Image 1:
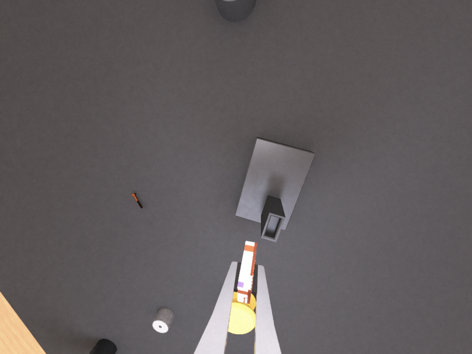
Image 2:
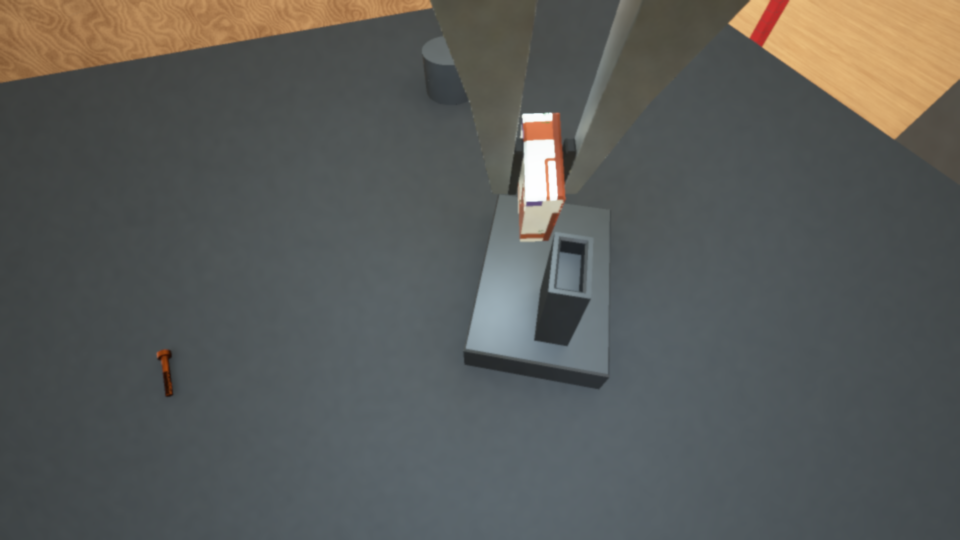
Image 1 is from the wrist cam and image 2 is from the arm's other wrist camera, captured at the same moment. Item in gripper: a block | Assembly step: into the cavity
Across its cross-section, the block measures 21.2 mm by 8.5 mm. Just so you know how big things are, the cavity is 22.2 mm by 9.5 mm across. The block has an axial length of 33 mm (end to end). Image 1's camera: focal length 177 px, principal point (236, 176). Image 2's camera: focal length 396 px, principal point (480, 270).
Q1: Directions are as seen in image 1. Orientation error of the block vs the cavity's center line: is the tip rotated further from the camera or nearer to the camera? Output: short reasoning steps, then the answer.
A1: If it were straight, the block would be seen about 38° from end-on
It's seen about 59° from end-on
Its rear end leans 59 - 38 = 21° further from the camera, so its tip points nearer to the camera
=> nearer
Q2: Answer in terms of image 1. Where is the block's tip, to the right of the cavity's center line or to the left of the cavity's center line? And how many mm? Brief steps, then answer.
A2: Tip at (250, 249), cavity at (272, 227)
Gap along the axis ≈ 32.5 mm
Pushed straight in, it lands at (252, 226)
Its miss has a component of 20.0 px to the left
Scale that way ≈ 1.07 px/mm
Offset = 20.0 / 1.07 = 18.7 mm
=> left, 18.7 mm
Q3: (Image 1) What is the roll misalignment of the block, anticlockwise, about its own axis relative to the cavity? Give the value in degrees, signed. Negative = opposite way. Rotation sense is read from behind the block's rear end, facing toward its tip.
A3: 11
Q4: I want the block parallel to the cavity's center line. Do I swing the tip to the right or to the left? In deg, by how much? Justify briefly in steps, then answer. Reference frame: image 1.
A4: Tip at (250, 249)
30 mm back along its center line: (244, 291)
If it were straight, that would be at (248, 281)
The difference has a component of 4.6 px to the left
At about 1.59 px/mm, that's 4.6 / 1.59 = 2.9 mm
Its rear end leans asin(2.9 / 30) = 6° that way, so its tip points to the right
=> left, 6 degrees
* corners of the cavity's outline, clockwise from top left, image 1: (271, 216), (281, 219), (274, 239), (264, 236)
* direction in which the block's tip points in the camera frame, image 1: [0.20, -0.58, 0.79]
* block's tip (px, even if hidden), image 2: (532, 208)
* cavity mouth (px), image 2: (571, 263)
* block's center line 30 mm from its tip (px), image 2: (542, 161)
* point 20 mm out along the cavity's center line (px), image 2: (583, 229)
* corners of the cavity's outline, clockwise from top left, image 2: (561, 238), (585, 242), (583, 290), (556, 286)
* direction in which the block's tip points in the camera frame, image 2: [0.05, 0.21, 0.98]
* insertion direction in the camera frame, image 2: [0.00, 0.54, 0.84]
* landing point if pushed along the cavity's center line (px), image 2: (522, 267)
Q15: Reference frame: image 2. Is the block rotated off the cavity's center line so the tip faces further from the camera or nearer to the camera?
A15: further
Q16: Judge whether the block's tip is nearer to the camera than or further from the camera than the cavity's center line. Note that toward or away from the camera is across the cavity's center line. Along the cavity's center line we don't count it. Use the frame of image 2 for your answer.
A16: nearer
